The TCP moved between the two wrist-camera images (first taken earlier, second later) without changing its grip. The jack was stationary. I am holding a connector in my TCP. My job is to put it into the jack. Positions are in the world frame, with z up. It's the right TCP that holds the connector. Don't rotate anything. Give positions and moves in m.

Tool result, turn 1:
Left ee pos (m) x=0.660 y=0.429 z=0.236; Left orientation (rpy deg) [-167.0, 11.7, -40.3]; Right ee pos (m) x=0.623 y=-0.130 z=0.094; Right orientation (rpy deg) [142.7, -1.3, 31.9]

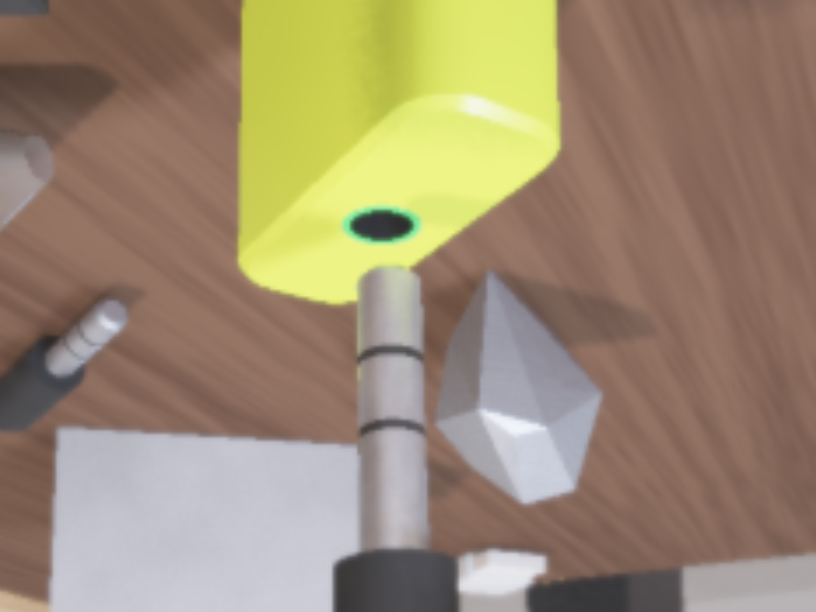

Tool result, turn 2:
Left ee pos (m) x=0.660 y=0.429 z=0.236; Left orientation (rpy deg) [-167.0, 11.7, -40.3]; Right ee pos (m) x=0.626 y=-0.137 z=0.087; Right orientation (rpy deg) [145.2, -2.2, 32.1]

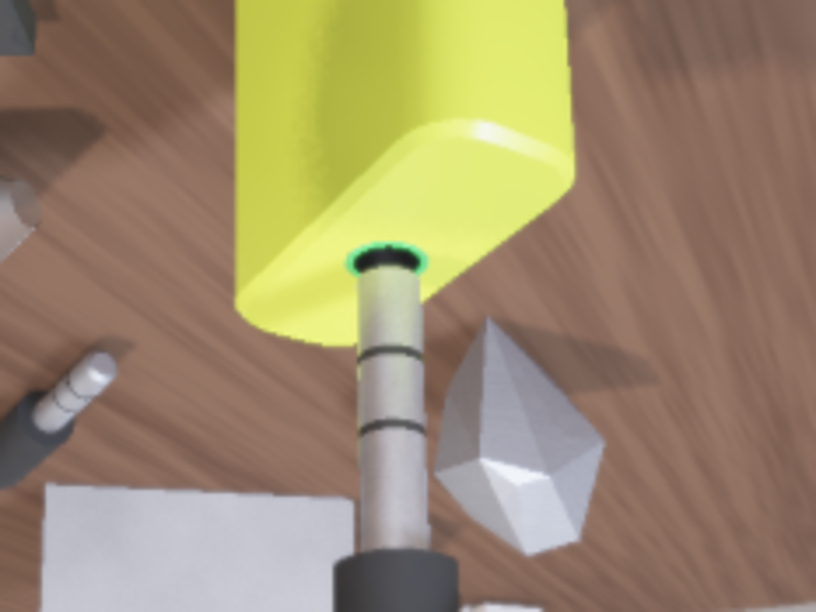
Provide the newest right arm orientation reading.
[145.2, -2.2, 32.1]

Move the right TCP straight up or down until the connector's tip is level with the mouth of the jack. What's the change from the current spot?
x=0.000 y=0.000 z=-0.001
